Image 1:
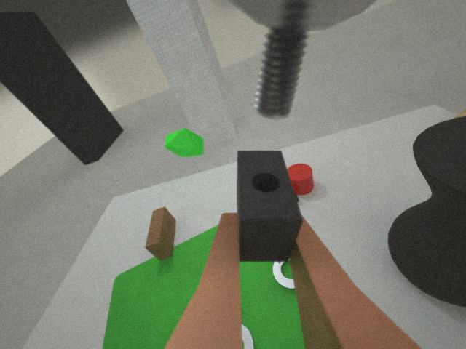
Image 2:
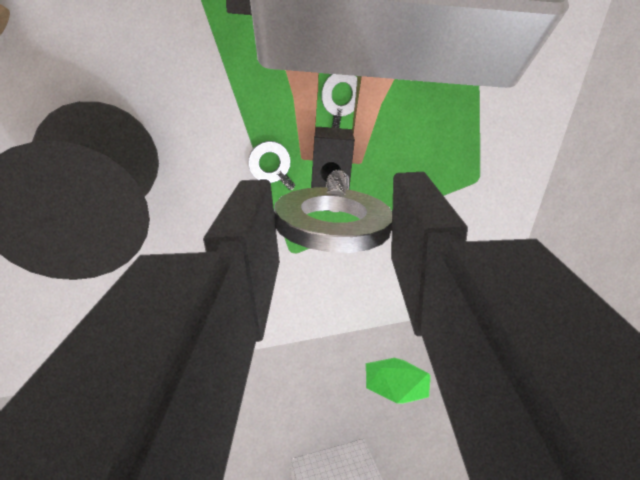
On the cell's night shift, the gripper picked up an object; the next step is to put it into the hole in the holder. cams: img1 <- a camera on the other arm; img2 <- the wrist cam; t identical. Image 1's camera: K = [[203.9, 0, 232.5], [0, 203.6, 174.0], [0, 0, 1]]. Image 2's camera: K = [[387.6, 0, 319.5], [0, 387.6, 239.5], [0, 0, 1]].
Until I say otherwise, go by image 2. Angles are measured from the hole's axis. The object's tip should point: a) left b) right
a

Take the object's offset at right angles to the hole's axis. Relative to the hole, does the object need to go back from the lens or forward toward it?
Back from the lens, 4.3 mm.

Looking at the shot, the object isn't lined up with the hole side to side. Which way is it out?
Right
